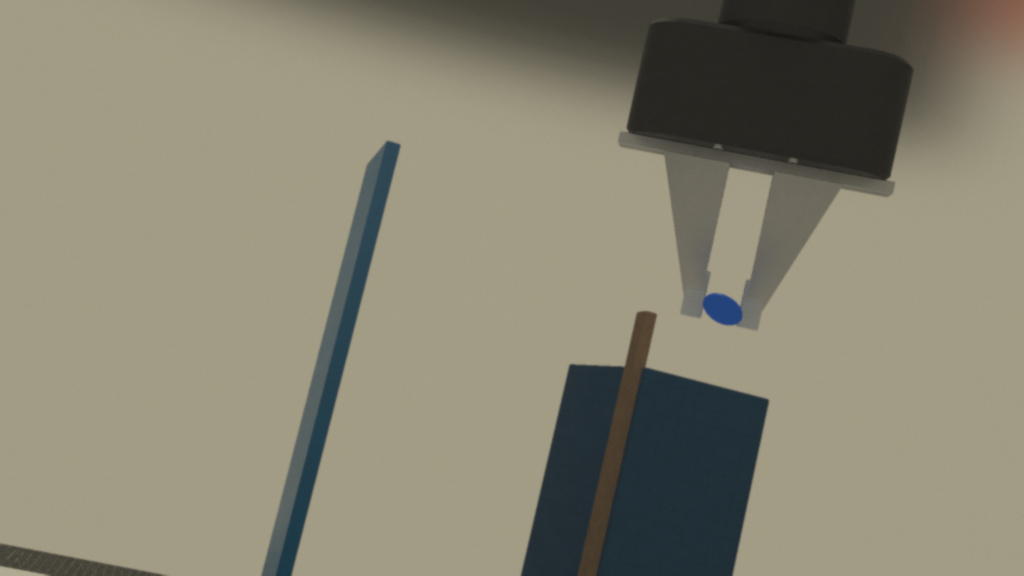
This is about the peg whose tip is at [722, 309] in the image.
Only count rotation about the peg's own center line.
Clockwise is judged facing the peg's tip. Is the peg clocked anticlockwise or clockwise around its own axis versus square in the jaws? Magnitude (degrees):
Clockwise, 19°
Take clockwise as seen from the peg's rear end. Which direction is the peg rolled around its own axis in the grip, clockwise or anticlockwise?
Anticlockwise
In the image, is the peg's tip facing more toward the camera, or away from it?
Toward
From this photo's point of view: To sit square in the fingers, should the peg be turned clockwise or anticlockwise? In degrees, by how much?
Anticlockwise, 19°
